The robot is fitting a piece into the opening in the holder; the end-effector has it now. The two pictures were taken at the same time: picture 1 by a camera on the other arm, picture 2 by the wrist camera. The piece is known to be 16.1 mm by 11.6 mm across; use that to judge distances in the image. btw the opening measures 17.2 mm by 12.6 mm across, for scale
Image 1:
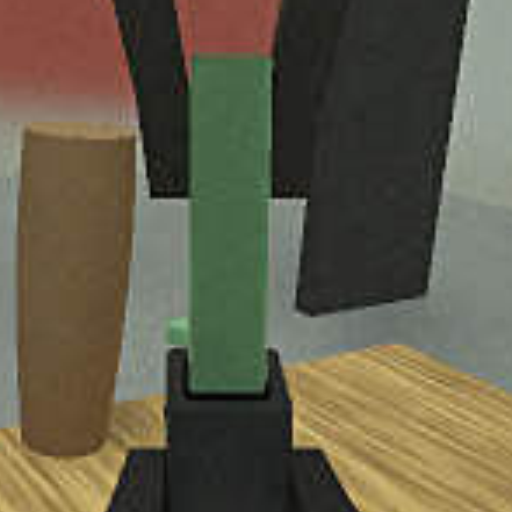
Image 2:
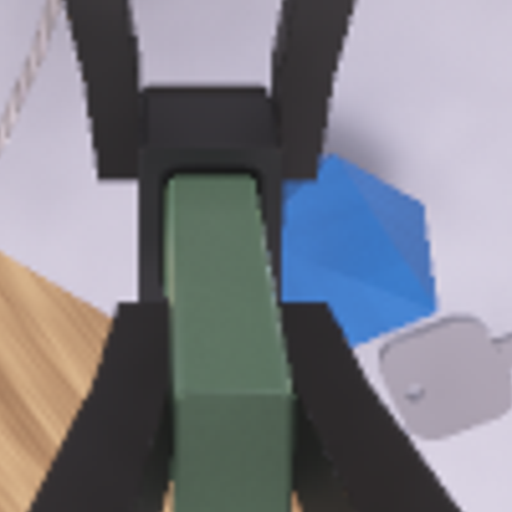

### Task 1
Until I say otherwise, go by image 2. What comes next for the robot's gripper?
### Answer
It's lined up and straight, so guide it straight in.
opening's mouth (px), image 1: (225, 375)
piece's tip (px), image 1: (225, 373)
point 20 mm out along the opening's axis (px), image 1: (226, 256)
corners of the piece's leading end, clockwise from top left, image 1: (191, 354), (254, 354), (263, 393), (192, 393)
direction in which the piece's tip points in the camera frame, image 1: [0.00, 0.97, 0.23]
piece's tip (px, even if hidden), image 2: (210, 231)
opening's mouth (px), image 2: (210, 230)
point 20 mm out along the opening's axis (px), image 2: (217, 305)
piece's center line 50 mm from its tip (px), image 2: (232, 462)
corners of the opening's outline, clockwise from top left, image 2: (163, 170), (259, 170), (256, 288), (163, 288)
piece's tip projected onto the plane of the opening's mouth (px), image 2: (210, 230)
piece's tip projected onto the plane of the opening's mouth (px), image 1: (225, 375)

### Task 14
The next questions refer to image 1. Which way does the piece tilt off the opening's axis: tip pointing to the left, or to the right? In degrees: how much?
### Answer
0°
